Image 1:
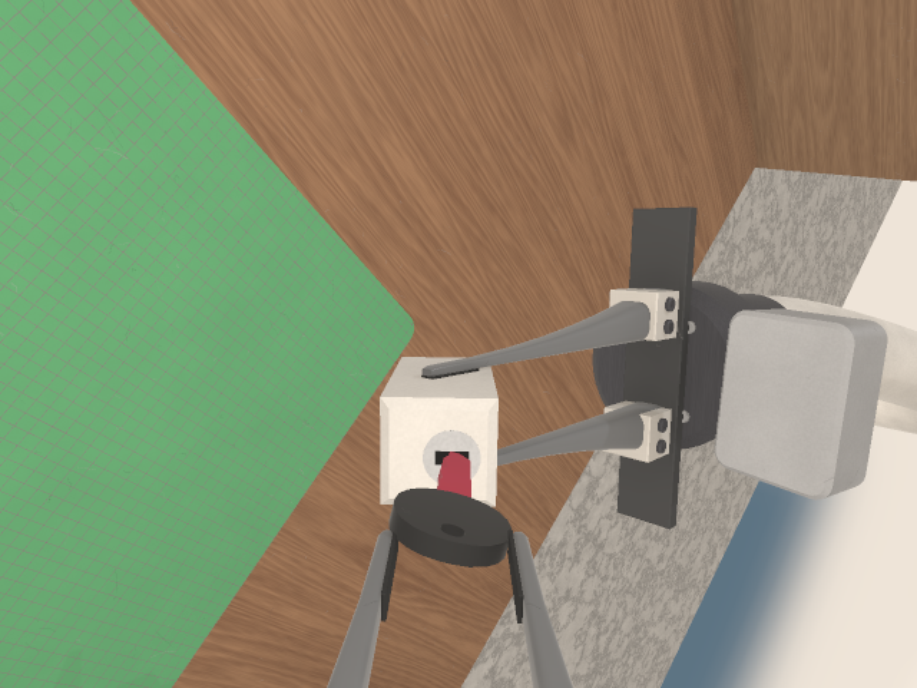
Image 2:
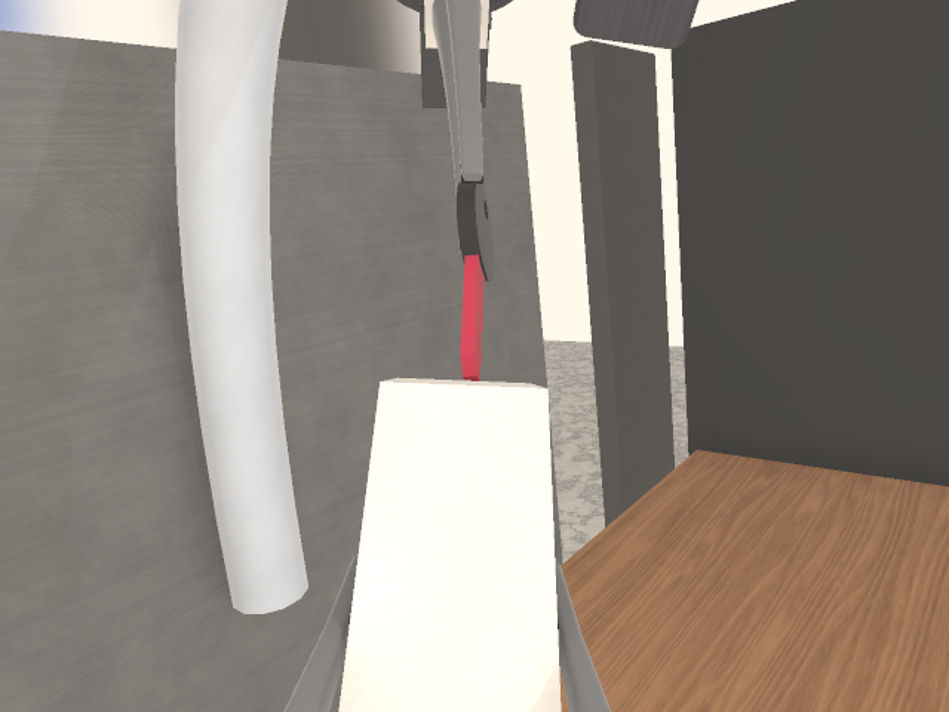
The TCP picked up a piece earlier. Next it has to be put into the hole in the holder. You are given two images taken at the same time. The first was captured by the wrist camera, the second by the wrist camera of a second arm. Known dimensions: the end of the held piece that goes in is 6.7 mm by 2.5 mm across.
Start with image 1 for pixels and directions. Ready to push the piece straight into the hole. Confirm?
No. Twist the piece 14 degrees counterclockwise, as seen from its tail end. Shift the piece 1.8 mm farther from the camera. Then push it straight in.
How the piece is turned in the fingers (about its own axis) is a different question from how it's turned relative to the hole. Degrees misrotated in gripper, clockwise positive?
+14°
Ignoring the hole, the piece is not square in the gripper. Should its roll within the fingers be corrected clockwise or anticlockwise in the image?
Anticlockwise
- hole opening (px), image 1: (451, 458)
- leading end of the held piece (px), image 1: (453, 457)
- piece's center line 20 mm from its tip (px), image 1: (451, 492)
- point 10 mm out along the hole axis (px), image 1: (451, 473)
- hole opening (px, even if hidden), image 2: (459, 406)
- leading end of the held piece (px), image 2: (471, 379)
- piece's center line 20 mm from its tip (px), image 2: (474, 287)
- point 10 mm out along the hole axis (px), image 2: (461, 355)
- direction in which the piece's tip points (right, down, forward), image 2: [-0.03, 0.82, -0.57]
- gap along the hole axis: 5.0 mm
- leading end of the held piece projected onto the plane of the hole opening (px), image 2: (470, 405)
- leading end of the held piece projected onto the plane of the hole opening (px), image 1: (453, 450)
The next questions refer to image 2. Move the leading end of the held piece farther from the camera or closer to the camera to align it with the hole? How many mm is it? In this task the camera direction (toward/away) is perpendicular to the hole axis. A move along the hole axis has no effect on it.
0.4 mm farther
